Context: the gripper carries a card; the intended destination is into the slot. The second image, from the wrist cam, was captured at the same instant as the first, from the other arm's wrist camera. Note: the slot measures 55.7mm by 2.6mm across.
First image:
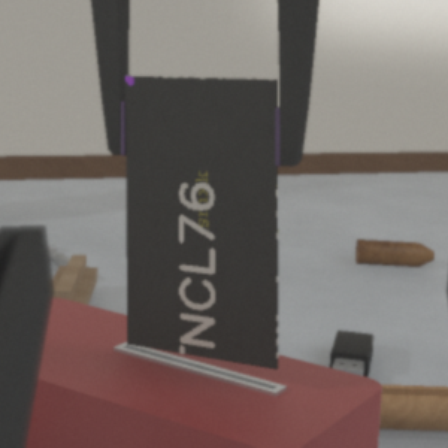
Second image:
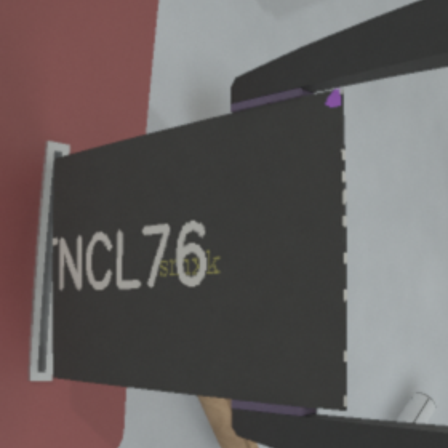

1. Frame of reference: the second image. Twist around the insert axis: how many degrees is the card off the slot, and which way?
2°, counterclockwise

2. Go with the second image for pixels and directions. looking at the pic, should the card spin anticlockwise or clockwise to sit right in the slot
clockwise

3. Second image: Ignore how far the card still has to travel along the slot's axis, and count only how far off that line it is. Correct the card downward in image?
No

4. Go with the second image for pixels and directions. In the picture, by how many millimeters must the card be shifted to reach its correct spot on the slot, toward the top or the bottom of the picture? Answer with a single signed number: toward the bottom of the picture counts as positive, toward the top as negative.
-1.4 mm

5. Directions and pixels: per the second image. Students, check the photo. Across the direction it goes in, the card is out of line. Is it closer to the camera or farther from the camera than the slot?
Closer

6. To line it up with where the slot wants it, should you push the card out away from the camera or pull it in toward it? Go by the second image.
Push out

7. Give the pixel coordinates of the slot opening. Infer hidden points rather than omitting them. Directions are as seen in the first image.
(197, 366)

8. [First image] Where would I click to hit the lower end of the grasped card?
(200, 356)

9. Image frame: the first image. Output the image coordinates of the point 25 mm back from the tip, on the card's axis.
(199, 275)

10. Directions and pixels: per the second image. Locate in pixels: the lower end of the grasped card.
(53, 267)

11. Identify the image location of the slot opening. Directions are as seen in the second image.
(48, 261)

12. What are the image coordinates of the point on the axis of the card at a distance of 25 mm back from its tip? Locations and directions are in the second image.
(115, 262)

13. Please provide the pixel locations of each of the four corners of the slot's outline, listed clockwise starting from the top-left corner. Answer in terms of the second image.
(54, 150), (62, 151), (45, 372), (37, 372)

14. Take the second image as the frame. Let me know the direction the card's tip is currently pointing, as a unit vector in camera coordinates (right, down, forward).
[-0.72, 0.01, 0.69]

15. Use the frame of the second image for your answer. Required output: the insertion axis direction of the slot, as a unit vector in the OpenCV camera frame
[-0.72, -0.06, 0.69]

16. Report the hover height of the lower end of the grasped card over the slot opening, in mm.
3.5 mm

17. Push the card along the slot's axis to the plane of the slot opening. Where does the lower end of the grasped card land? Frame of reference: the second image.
(45, 267)

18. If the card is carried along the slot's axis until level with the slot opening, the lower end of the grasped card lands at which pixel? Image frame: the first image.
(199, 367)

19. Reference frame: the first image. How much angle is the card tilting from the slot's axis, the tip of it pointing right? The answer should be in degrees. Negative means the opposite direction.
4

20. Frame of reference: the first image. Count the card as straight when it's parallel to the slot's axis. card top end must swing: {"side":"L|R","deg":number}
{"side":"R","deg":4}

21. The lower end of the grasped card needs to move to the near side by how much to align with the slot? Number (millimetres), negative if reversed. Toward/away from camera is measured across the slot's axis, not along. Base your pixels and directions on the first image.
-1.4
